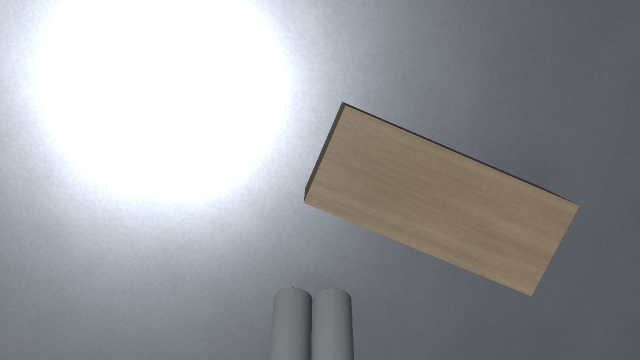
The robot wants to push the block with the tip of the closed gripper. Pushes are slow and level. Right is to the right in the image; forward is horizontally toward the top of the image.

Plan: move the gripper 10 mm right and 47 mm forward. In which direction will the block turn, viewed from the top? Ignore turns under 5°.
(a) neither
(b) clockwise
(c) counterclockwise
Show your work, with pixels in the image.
The push goes from [312, 303] to [354, 111].
In the image, it goes mostly up.
The center of mass is at [434, 196].
The push's line passes left of the center of mass.
Pushing up, left of the center of mass, turns it clockwise.
Answer: b
